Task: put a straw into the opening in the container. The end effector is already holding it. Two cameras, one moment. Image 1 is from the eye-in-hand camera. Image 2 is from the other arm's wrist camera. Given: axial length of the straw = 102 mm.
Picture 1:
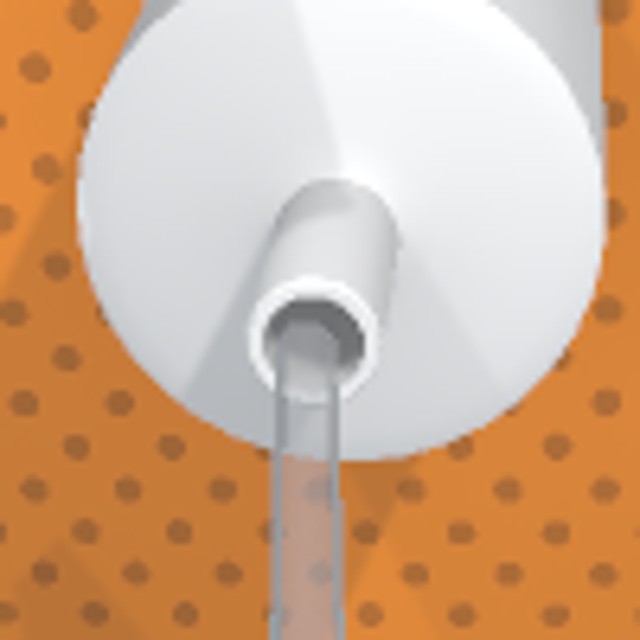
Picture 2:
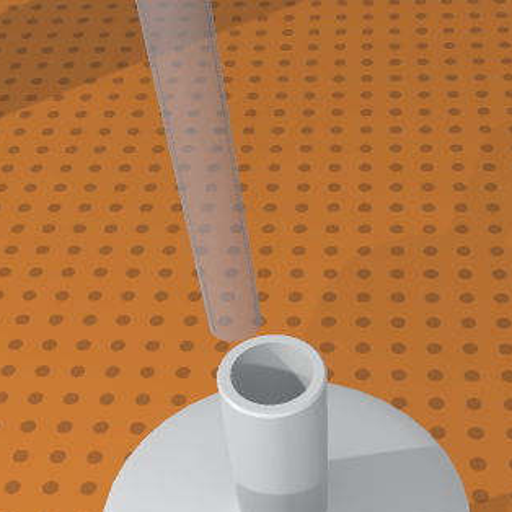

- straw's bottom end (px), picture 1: (306, 350)
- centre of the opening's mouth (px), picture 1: (313, 345)
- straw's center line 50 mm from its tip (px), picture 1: (307, 582)
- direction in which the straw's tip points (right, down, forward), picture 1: [-0.02, -0.55, 0.83]
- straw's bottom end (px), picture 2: (235, 323)
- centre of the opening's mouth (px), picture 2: (271, 373)
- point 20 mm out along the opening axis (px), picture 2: (260, 250)
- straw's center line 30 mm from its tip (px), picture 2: (185, 63)
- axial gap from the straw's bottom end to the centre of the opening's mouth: 11.7 mm
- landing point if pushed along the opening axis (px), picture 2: (244, 389)
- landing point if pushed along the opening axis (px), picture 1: (315, 306)
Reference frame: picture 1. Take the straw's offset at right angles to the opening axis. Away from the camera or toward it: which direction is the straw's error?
Toward the camera.
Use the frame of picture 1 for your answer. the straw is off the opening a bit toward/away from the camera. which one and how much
toward, 4.5 mm
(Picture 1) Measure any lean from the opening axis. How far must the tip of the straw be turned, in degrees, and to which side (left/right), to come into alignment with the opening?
5 degrees, right
